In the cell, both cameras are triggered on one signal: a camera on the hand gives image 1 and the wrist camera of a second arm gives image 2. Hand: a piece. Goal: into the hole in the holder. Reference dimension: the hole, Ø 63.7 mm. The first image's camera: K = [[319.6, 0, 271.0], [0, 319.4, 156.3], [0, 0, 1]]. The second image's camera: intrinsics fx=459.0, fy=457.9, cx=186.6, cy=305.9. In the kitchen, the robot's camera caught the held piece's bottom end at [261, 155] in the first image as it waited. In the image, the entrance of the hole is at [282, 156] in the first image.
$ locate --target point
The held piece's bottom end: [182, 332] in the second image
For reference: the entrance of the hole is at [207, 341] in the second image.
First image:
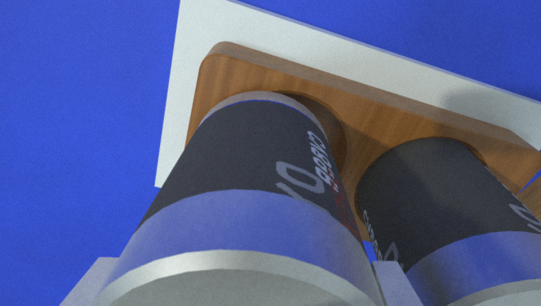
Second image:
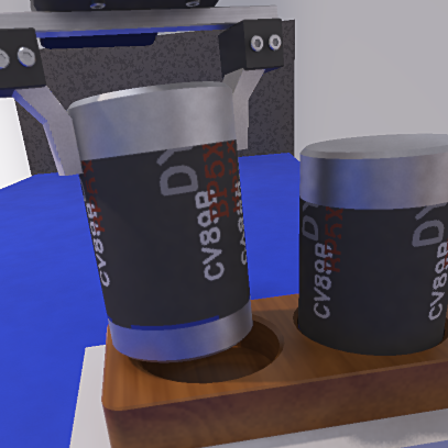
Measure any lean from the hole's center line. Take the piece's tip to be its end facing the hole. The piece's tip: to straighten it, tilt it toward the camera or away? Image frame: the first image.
Toward, by 5°.

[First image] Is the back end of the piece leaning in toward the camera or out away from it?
toward

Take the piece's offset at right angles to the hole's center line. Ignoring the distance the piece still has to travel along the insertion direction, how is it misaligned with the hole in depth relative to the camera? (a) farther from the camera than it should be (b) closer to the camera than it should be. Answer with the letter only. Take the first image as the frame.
b

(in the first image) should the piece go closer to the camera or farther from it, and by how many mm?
farther from the camera, 3.9 mm
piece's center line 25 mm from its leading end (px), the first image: [258, 183]
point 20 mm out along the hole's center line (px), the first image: [282, 180]
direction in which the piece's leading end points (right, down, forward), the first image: [0.02, -0.45, 0.89]
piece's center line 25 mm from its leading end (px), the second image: [175, 279]
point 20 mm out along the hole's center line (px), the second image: [204, 300]
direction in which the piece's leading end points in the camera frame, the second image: [0.13, 0.93, 0.33]
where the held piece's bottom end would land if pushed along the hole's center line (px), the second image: [183, 343]
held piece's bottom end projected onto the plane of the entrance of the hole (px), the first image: [261, 149]

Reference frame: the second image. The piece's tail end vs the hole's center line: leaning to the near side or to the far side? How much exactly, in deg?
5° to the far side

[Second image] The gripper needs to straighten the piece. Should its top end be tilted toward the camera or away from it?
toward

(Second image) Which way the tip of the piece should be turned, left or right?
It should be turned to the left.

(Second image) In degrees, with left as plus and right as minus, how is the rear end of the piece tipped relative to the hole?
+2°
